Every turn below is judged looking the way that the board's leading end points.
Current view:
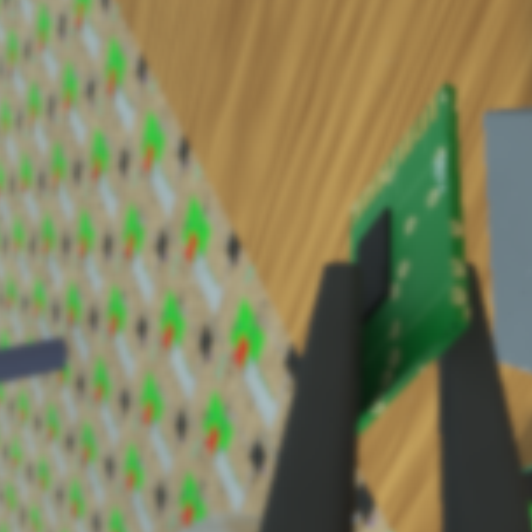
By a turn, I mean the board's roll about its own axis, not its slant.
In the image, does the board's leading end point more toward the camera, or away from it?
away
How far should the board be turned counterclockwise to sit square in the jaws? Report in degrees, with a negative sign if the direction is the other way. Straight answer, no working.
28
